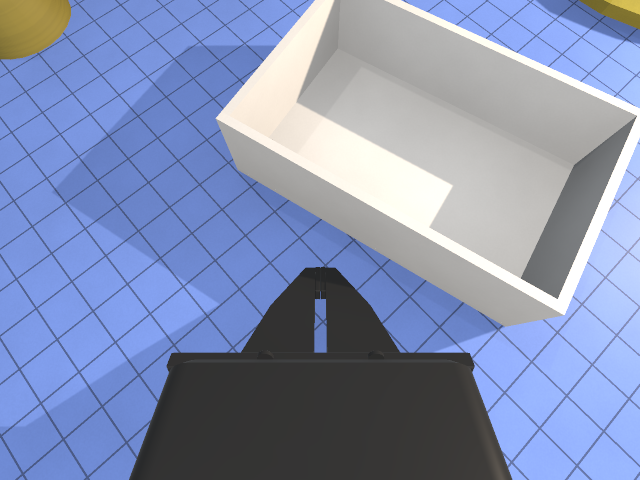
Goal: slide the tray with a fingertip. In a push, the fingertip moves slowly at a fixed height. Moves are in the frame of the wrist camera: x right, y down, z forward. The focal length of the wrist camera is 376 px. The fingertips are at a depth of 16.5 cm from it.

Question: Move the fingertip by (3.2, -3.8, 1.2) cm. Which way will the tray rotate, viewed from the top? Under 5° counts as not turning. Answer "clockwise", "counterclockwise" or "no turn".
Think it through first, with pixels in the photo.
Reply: The push goes from (320, 270) to (388, 188).
In the photo, it goes mostly up.
The center of mass is at (416, 152).
The push's line passes through the center of mass.
Pushing up, through the center of mass, slides it with almost no turn.
Answer: no turn

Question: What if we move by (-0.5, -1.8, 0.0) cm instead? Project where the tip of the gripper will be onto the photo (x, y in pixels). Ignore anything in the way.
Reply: (308, 230)
